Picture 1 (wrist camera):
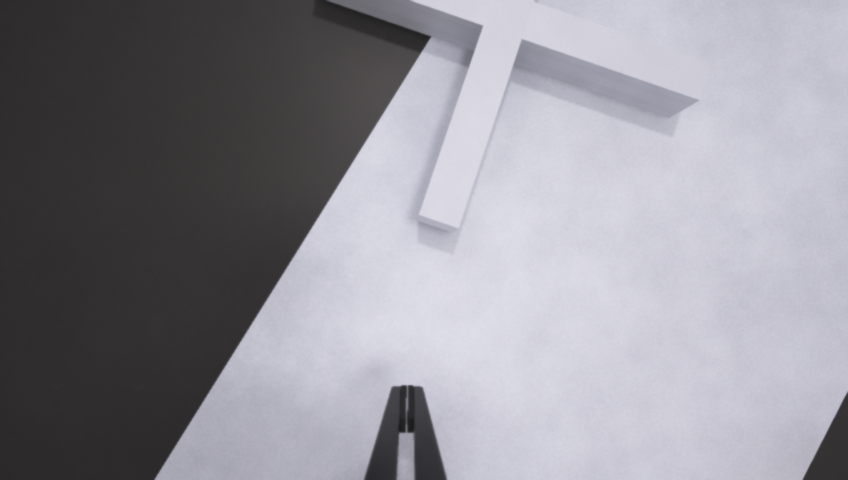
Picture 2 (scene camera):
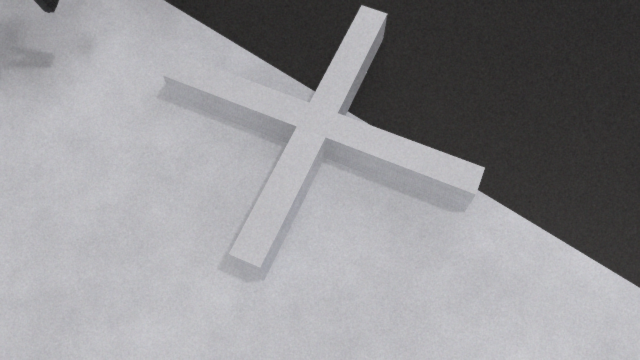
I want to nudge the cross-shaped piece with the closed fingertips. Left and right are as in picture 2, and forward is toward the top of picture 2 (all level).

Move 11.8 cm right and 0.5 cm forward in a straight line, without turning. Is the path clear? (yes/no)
yes
